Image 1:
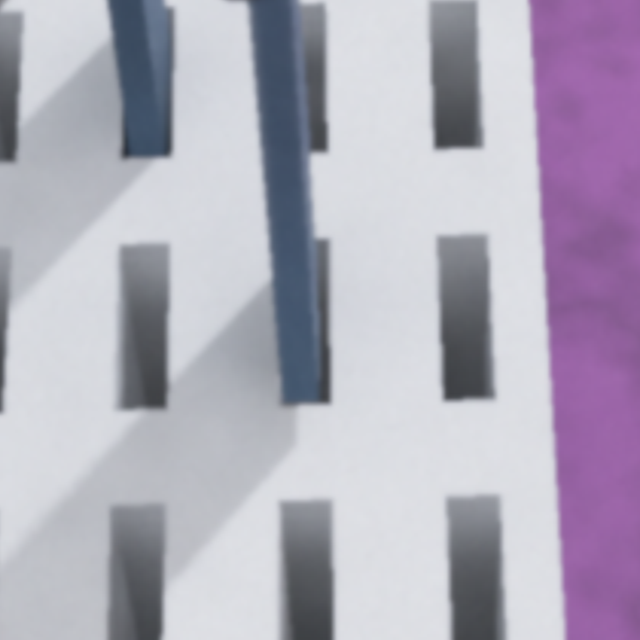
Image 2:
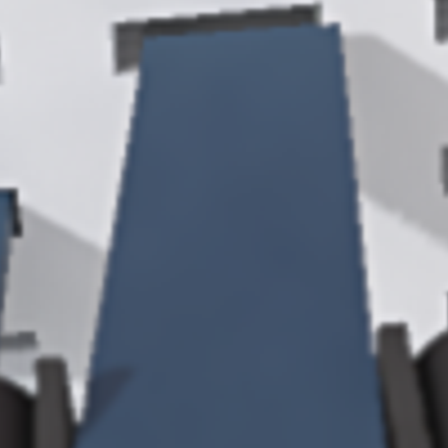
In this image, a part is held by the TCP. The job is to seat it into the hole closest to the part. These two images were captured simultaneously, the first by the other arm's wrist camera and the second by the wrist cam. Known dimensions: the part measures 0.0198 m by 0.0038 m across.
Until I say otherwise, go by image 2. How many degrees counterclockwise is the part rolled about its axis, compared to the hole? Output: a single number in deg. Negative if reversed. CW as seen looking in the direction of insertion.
0
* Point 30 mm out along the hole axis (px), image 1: (290, 141)
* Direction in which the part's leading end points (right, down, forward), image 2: [0.05, -0.29, 0.96]
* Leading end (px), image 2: (243, 47)
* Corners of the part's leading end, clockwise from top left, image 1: (280, 257), (316, 255), (319, 402), (282, 404)
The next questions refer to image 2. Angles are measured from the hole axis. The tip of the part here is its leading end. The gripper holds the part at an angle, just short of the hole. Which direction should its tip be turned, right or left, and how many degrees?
Left, 4 degrees
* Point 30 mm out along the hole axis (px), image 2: (233, 153)
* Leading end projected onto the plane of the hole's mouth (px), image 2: (242, 40)
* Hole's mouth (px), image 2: (217, 39)
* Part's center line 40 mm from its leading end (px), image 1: (279, 57)
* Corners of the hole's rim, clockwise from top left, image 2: (108, 22), (321, 2), (325, 55), (114, 75)
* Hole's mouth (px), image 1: (304, 320)
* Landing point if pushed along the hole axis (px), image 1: (300, 340)
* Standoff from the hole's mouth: 2 mm
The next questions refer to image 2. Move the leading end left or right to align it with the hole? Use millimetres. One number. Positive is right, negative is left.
-2
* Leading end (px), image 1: (299, 328)
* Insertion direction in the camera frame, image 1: [0.02, 0.48, 0.88]
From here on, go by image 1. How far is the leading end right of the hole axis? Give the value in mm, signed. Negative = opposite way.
-1
